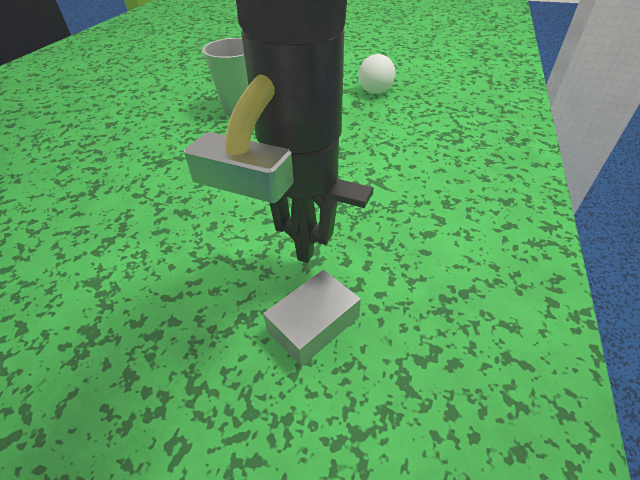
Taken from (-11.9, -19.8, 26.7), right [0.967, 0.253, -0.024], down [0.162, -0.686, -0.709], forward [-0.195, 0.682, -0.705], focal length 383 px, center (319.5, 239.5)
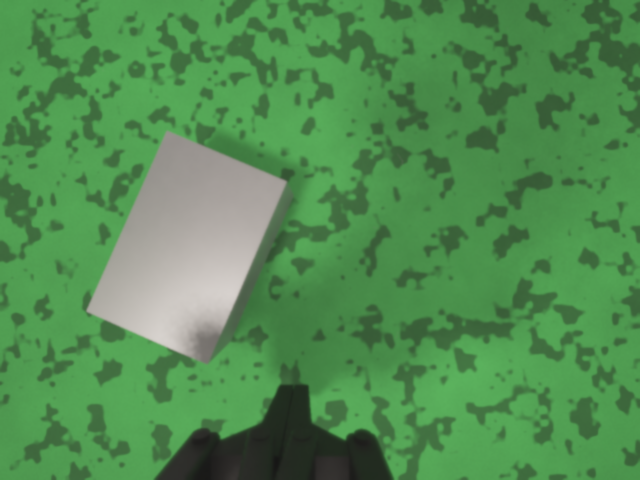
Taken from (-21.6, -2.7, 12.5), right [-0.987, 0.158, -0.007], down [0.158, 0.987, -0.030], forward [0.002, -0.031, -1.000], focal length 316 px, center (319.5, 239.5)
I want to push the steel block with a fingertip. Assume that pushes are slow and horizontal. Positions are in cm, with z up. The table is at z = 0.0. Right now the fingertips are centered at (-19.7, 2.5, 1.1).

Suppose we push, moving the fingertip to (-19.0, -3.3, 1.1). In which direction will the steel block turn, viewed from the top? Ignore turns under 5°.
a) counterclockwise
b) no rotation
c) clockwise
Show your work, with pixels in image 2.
The push goes from (293, 402) to (248, 243).
In image 2, it goes mostly up.
The center of mass is at (202, 246).
The push's line passes right of the center of mass.
Pushing up, right of the center of mass, turns it counterclockwise.
Answer: a

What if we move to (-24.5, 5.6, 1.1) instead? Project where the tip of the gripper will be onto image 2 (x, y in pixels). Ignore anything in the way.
(439, 467)

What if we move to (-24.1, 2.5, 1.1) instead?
(414, 383)
